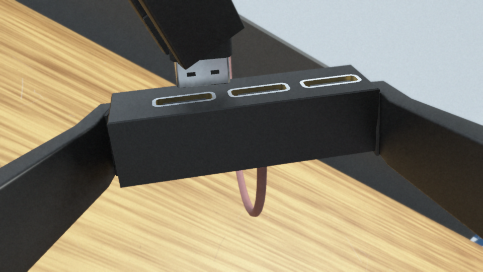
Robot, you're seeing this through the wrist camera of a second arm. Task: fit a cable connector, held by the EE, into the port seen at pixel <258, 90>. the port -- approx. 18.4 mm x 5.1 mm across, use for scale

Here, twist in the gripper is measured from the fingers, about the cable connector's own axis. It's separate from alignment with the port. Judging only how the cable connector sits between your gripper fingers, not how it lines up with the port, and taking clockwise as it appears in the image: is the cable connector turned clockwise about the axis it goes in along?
Yes
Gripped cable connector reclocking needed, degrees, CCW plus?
+17°
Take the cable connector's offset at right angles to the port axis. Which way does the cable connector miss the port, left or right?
left
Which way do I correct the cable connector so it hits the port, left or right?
right
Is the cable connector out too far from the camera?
Yes
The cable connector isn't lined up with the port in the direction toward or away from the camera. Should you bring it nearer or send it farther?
Nearer
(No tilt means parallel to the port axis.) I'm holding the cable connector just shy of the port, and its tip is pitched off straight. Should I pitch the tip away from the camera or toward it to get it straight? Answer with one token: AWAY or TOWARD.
AWAY
